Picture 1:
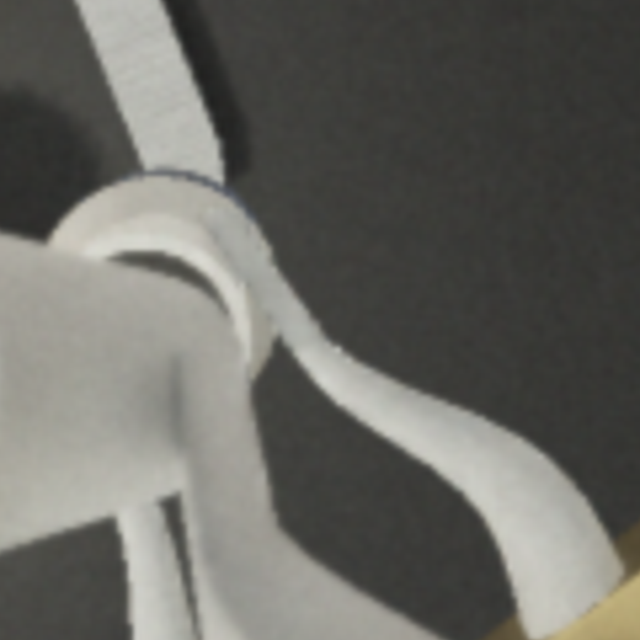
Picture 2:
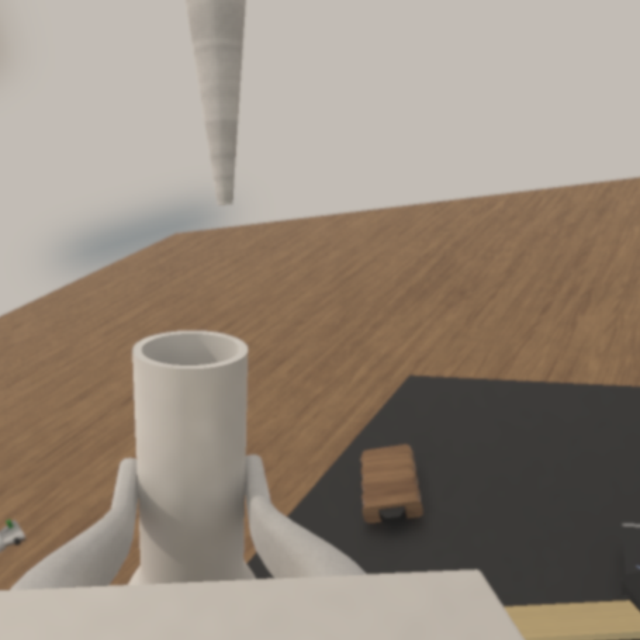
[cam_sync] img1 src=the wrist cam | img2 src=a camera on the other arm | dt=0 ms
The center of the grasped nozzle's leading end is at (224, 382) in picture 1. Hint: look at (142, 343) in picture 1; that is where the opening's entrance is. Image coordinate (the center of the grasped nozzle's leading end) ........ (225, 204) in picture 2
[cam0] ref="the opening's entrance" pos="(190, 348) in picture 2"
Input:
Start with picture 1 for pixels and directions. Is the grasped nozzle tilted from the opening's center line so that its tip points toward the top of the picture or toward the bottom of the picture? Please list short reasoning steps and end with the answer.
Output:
Tip at (224, 382)
50 mm back along its center line: (122, 385)
If it were straight, that would be at (225, 466)
The difference has a component of 79.6 px toward the top of the picture
At about 16.51 px/mm, that's 79.6 / 16.51 = 4.8 mm
Its back end leans asin(4.8 / 50) = 6° that way, so its tip points toward the bottom of the picture
Final answer: Down
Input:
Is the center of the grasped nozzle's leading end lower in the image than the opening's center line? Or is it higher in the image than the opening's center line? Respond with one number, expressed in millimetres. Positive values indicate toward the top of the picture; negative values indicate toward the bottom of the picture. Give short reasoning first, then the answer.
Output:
Tip at (224, 382), opening at (142, 343)
Gap along the axis ≈ 25.4 mm
Pushed straight in, it lands at (224, 353)
Its miss has a component of 10.0 px toward the bottom of the picture
Scale that way ≈ 11.1 px/mm
Offset = 10.0 / 11.1 = 0.9 mm
Final answer: -0.9
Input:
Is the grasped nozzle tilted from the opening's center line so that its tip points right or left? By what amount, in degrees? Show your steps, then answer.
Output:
Tip at (224, 382)
50 mm back along its center line: (122, 385)
If it were straight, that would be at (225, 466)
The difference has a component of 103.3 px left
At about 16.28 px/mm, that's 103.3 / 16.28 = 6.3 mm
Its back end leans asin(6.3 / 50) = 7° that way, so its tip points right
Final answer: Right, 7°
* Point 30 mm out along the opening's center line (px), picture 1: (130, 376)
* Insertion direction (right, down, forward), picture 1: [-0.03, 0.09, 1.00]
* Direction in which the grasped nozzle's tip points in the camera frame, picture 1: [0.10, 0.19, 0.98]
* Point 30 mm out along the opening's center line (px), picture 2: (189, 171)
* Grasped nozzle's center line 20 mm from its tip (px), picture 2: (219, 69)
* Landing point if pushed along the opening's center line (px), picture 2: (223, 358)
